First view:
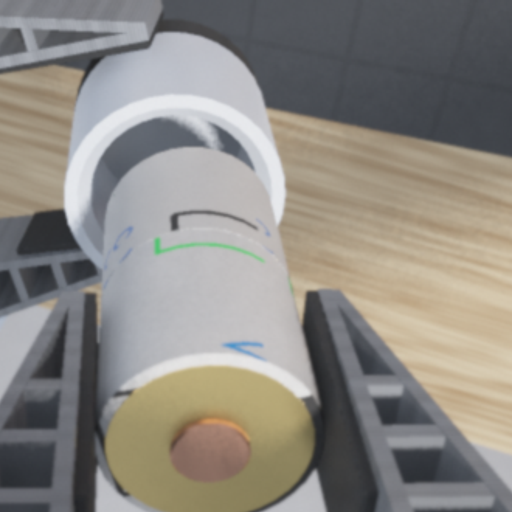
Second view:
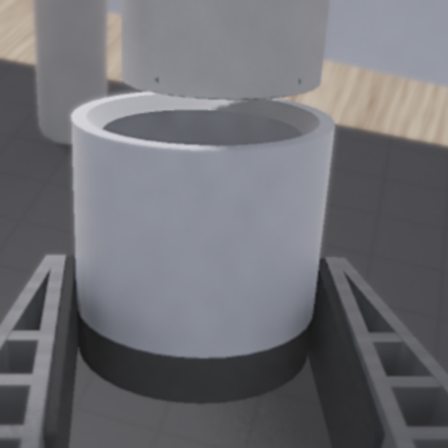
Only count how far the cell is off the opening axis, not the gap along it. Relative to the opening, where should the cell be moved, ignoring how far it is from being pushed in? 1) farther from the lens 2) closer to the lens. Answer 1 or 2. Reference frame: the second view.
2
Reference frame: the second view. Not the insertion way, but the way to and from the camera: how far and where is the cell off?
1.9 mm too far from the camera
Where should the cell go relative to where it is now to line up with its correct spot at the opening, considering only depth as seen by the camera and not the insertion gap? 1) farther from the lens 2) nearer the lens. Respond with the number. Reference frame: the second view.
2
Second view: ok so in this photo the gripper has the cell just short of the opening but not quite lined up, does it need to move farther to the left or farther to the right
farther to the left
